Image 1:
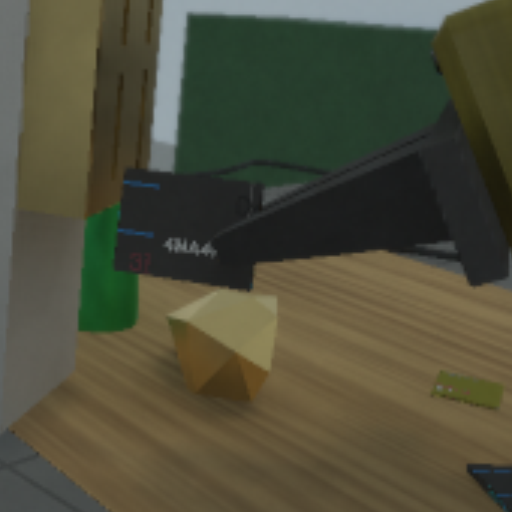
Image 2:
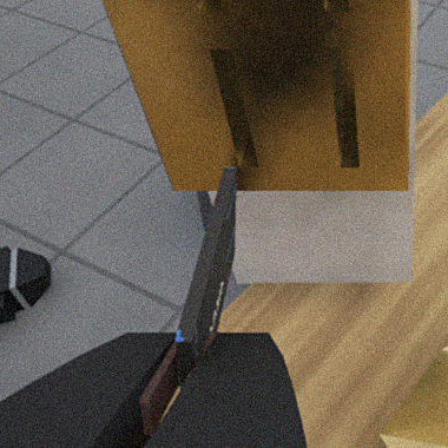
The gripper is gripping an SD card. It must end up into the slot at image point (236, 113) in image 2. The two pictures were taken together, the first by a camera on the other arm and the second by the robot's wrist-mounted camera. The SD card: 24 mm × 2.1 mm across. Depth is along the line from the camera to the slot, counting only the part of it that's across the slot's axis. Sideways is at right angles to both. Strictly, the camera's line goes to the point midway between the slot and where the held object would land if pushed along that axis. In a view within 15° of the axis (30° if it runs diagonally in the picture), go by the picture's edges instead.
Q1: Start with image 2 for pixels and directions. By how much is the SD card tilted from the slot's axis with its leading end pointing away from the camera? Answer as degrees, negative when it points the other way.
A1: +1.3
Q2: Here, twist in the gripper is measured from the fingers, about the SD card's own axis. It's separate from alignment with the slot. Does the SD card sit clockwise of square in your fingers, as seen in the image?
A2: Yes
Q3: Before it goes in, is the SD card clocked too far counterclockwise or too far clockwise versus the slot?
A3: clockwise
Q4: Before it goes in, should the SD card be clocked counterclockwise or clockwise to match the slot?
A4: counterclockwise
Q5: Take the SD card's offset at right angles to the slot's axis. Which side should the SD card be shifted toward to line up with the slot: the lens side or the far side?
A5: the lens side
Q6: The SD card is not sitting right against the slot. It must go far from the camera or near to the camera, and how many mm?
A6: Near to the camera, by 20.6 mm.
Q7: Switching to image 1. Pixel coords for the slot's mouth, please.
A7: [117, 127]
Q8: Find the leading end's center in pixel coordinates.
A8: [119, 218]
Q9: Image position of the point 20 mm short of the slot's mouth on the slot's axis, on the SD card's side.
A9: [200, 137]
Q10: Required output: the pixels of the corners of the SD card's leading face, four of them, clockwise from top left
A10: [124, 166], [127, 167], [114, 269], [112, 269]
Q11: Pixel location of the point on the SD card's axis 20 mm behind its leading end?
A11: [204, 230]
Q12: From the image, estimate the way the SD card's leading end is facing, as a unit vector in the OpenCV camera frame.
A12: [-0.92, -0.11, 0.38]
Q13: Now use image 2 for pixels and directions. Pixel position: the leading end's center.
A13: [230, 213]
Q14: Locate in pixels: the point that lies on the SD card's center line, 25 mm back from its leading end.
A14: [198, 339]
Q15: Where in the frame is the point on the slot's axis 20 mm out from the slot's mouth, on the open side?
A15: [206, 206]
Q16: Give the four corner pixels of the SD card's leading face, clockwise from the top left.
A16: [224, 165], [237, 167], [235, 254], [224, 252]
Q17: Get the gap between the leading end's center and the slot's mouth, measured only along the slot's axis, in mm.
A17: 3.7 mm
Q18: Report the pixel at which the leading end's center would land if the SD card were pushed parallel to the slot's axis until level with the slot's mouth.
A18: [234, 197]
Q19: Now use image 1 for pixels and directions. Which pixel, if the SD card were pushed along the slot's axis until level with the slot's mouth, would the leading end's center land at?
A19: [104, 215]
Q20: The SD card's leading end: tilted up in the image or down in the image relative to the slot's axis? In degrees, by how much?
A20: down, 1.1°
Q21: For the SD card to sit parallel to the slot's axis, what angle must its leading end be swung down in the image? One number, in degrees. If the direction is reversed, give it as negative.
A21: -1.1
